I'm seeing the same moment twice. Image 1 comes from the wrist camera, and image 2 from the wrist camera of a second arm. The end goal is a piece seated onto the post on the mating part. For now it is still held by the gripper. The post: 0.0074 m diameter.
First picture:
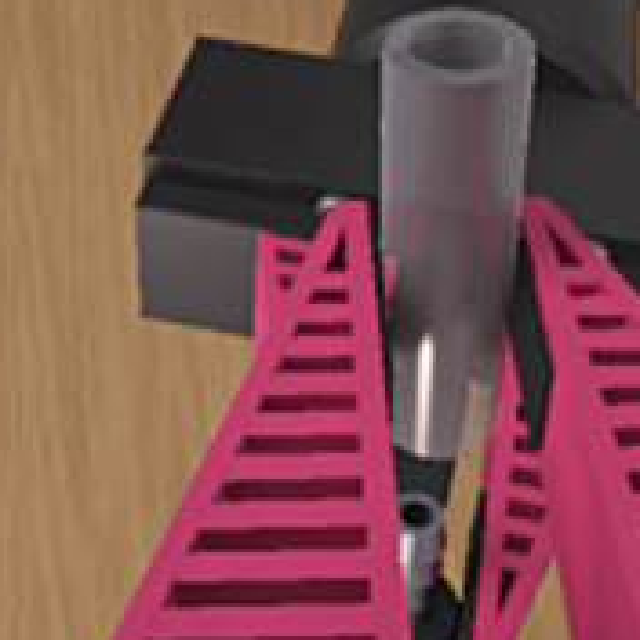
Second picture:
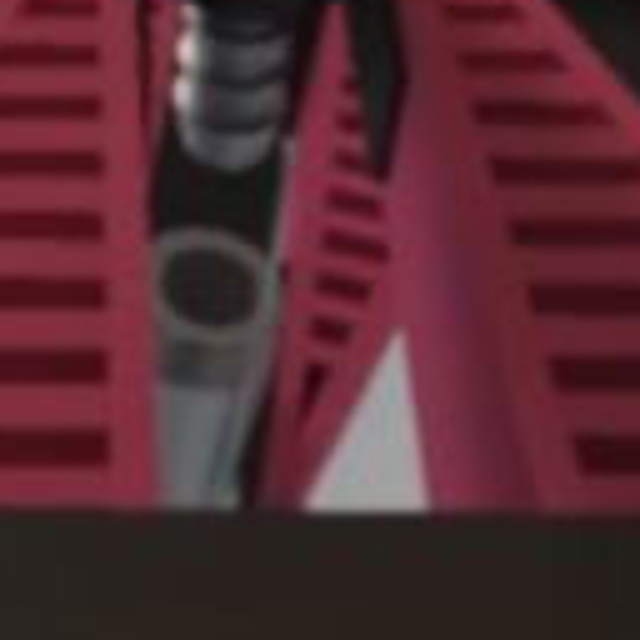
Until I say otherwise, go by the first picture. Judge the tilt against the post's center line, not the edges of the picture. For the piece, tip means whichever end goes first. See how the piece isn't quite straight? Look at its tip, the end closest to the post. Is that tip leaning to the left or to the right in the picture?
Right
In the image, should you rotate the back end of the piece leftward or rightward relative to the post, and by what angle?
Rightward, 4°
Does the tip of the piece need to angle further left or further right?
Further left
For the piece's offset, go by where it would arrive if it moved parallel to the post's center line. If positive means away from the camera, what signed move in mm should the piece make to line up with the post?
+2.6 mm
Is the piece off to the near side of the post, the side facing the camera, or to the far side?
near
